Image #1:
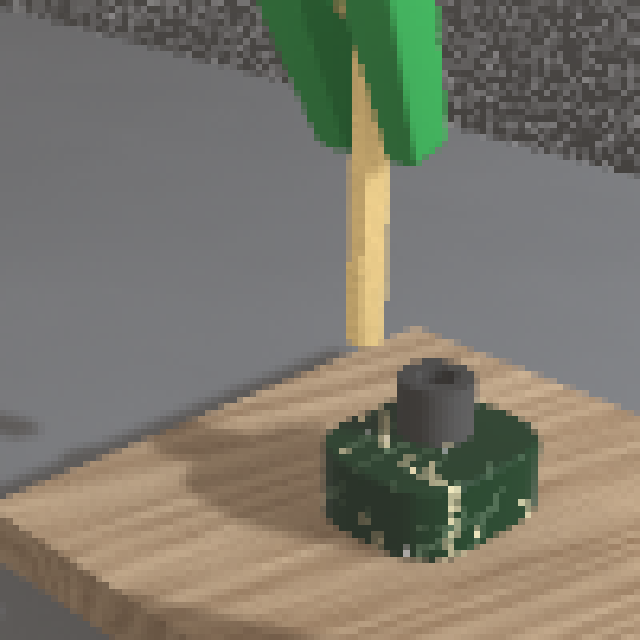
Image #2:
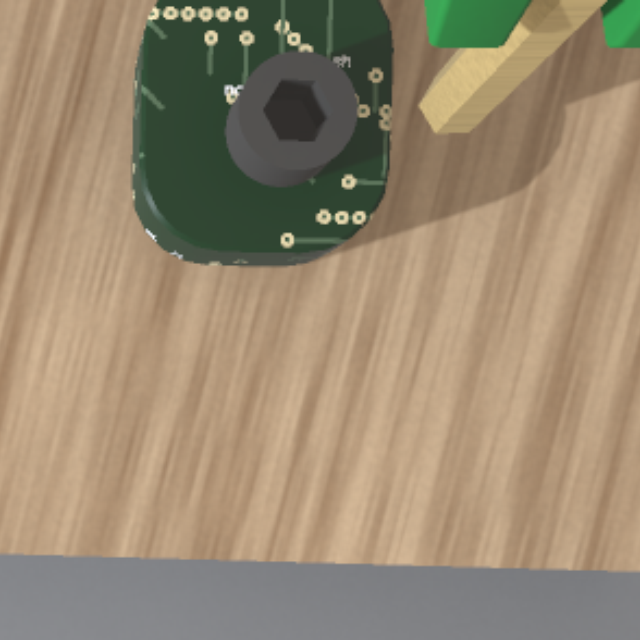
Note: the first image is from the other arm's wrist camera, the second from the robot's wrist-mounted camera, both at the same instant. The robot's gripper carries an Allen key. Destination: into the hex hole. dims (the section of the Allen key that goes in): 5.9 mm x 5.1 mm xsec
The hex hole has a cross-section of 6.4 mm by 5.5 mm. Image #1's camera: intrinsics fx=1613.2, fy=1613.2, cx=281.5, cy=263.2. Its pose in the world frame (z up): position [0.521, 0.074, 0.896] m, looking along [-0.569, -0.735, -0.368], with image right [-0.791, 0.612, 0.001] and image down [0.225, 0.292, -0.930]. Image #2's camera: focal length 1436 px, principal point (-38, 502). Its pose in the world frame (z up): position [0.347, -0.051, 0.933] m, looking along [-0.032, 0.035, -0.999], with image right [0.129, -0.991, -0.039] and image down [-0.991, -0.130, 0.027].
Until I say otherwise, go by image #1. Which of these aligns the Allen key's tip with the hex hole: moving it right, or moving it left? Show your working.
Leading end at (364, 339), hex hole at (436, 375)
Gap along the axis ≈ 1.1 mm
Pushed straight in, it lands at (364, 347)
Its miss has a component of 73.5 px left
Scale that way ≈ 7.16 px/mm
Offset = 73.5 / 7.16 = 10.3 mm
Final answer: right

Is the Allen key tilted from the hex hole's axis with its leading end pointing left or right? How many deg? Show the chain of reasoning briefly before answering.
Leading end at (364, 339)
30 mm back along its center line: (371, 142)
If it were straight, that would be at (368, 138)
The difference has a component of 3.2 px right
At about 7.4 px/mm, that's 3.2 / 7.4 = 0.4 mm
Its upper end leans asin(0.4 / 30) = 1° that way, so its leading end points left
Final answer: left, 1°

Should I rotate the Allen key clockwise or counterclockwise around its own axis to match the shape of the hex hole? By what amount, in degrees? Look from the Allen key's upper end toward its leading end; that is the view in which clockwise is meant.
clockwise, 1°

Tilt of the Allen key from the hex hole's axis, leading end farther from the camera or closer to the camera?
farther

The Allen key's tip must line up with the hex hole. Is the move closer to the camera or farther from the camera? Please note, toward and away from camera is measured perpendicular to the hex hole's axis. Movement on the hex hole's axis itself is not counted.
closer

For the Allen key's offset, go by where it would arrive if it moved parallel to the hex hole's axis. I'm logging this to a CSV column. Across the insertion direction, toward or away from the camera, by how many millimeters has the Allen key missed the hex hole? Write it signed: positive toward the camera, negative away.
-8.7
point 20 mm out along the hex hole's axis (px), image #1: (442, 239)
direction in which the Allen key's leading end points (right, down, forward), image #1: [-0.01, 0.91, 0.41]
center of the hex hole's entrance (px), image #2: (297, 110)
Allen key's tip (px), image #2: (450, 106)
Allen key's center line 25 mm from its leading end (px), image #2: (539, 10)
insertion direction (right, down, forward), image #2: [0.04, -0.03, 1.00]
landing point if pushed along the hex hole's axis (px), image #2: (447, 109)

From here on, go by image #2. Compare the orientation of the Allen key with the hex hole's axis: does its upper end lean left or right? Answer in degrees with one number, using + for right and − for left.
-2

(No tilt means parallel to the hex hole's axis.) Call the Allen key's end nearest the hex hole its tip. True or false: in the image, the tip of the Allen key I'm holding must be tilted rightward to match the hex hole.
False
